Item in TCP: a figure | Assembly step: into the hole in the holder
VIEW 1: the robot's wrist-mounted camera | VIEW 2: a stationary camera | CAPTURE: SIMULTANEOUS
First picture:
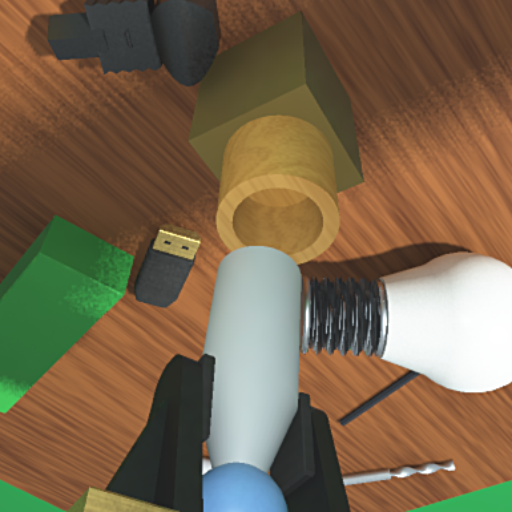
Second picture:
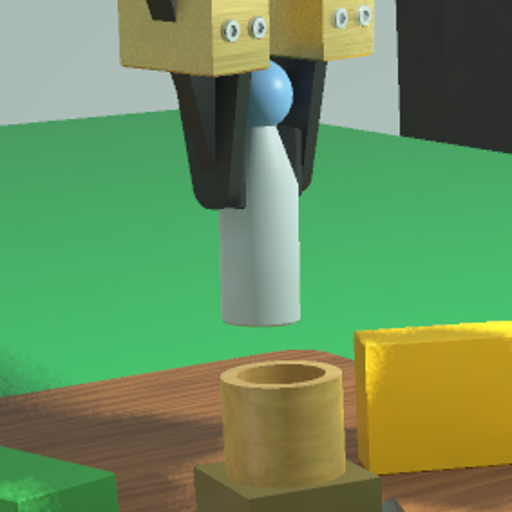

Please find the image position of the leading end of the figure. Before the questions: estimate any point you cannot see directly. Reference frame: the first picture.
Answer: (259, 275)
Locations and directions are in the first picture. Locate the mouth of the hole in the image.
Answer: (277, 223)
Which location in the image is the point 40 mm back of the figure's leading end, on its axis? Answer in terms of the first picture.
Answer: (239, 470)
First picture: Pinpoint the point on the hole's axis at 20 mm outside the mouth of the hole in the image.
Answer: (277, 297)
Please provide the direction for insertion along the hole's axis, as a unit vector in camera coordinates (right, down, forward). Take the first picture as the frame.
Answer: [0.01, -0.63, 0.78]
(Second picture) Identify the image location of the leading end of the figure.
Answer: (260, 321)
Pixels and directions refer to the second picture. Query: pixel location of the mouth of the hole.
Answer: (281, 374)
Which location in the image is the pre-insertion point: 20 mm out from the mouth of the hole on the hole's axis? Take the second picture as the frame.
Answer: (276, 280)
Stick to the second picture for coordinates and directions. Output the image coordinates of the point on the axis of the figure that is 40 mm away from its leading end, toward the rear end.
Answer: (257, 129)
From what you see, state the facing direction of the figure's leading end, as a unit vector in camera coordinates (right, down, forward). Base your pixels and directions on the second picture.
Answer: [-0.02, 0.97, 0.26]
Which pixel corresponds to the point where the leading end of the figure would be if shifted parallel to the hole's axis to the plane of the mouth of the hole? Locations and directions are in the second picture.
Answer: (263, 370)
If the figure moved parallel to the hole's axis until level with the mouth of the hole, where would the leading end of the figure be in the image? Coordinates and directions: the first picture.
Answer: (260, 237)
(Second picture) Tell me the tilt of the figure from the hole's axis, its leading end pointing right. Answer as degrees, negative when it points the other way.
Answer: -2
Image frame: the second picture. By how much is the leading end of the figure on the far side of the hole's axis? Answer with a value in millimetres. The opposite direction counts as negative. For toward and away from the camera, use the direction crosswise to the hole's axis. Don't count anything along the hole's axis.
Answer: +4
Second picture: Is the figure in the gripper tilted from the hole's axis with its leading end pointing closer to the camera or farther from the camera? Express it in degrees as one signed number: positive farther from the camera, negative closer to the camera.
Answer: -2
